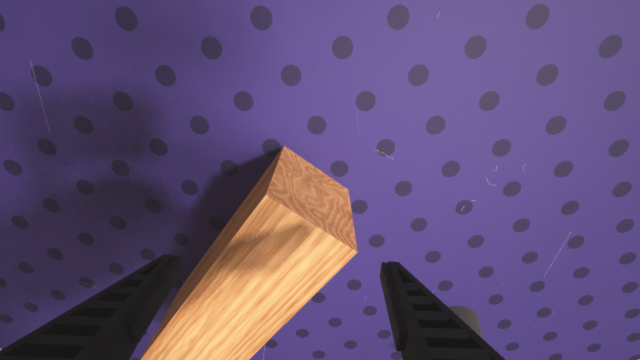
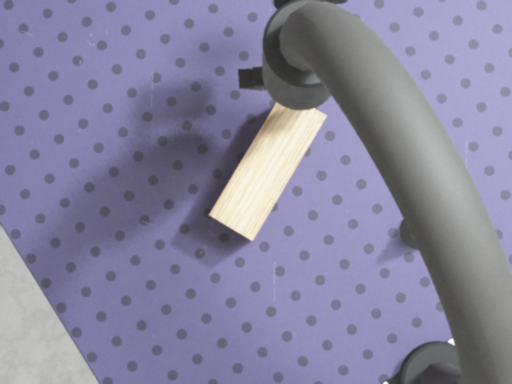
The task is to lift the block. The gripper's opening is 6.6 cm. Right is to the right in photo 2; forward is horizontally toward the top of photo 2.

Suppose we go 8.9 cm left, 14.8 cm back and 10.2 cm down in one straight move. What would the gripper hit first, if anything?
The block
